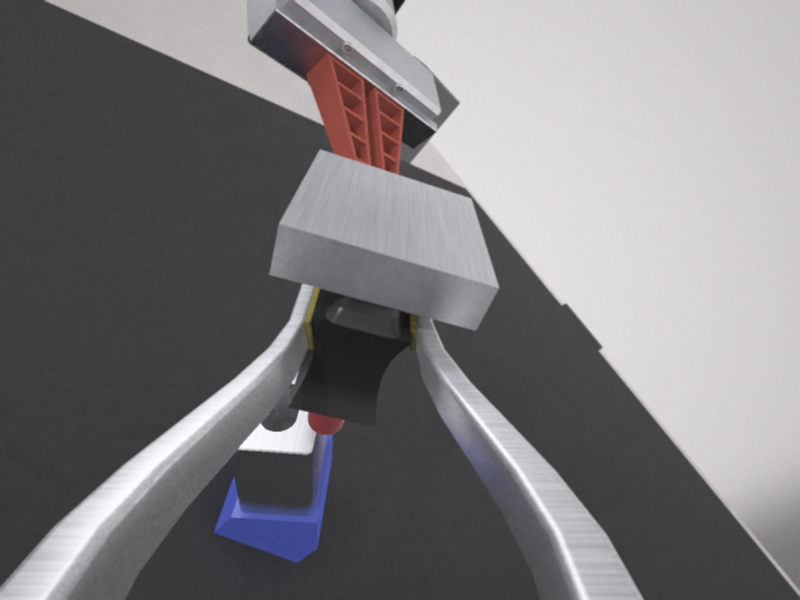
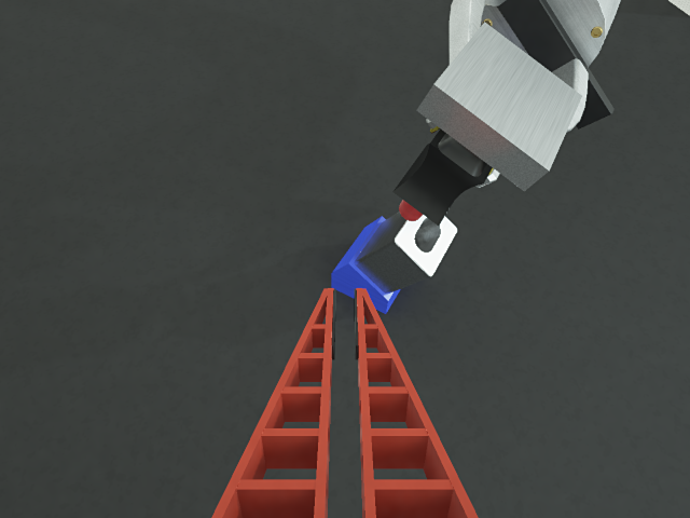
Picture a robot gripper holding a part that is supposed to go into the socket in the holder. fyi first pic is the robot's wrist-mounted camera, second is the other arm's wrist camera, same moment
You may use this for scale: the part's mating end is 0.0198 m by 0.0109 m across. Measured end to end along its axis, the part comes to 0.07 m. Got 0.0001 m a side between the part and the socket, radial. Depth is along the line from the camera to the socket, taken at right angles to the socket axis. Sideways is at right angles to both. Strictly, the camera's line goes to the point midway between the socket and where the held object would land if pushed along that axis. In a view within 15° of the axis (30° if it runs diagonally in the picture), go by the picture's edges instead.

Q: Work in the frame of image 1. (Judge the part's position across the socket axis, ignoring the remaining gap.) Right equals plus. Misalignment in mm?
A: 13.6 mm
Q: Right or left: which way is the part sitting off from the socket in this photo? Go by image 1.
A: right
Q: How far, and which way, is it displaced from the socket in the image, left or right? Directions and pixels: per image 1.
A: 13.6 mm right
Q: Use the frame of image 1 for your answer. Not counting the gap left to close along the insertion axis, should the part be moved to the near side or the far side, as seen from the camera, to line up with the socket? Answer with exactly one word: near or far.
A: far
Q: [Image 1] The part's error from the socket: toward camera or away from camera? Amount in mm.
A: Toward camera, 6.0 mm.
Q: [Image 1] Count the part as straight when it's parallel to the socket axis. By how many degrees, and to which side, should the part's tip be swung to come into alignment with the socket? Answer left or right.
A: 12 degrees, right
